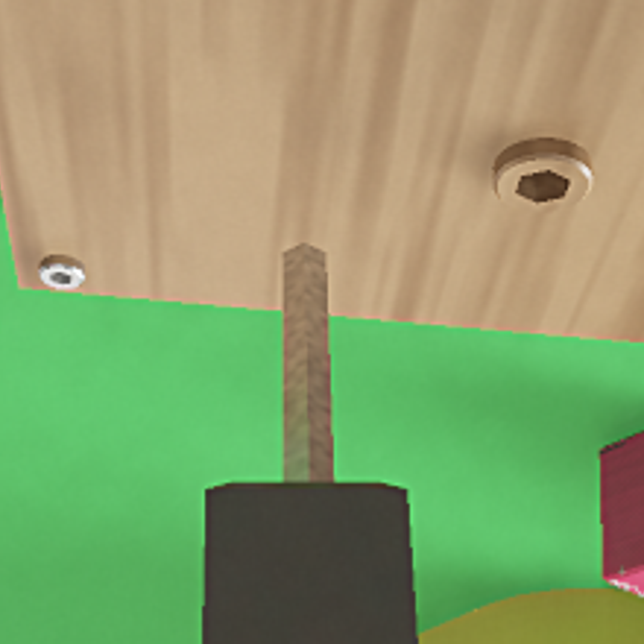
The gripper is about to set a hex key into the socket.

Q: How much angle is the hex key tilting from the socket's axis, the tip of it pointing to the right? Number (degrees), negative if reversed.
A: -5.1

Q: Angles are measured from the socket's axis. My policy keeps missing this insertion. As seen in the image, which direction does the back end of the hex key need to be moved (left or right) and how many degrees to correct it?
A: Left, 5.1 degrees

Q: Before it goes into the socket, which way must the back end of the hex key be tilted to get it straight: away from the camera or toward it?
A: The back end must be tilted 20.2° away from the camera.
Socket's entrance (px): [542, 186]
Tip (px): [304, 260]
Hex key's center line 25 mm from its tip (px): [307, 441]
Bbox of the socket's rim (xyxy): [515, 170, 570, 202]
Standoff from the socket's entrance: 9.4 mm
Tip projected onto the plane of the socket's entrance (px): [310, 180]
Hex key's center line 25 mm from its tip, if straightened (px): [286, 499]
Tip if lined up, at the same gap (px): [543, 268]
